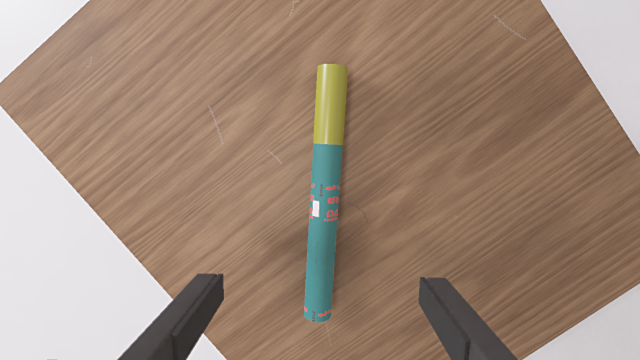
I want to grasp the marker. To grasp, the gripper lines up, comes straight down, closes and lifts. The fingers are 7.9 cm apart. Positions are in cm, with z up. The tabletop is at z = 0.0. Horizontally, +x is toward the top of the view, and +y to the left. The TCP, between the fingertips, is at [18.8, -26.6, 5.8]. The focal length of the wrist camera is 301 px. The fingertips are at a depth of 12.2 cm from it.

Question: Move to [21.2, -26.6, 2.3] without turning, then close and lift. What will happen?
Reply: The fingers miss it, and close on air.

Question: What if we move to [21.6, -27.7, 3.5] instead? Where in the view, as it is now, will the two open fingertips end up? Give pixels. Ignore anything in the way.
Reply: [262, 205] and [430, 208]

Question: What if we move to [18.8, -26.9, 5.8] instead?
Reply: [231, 286] and [426, 289]
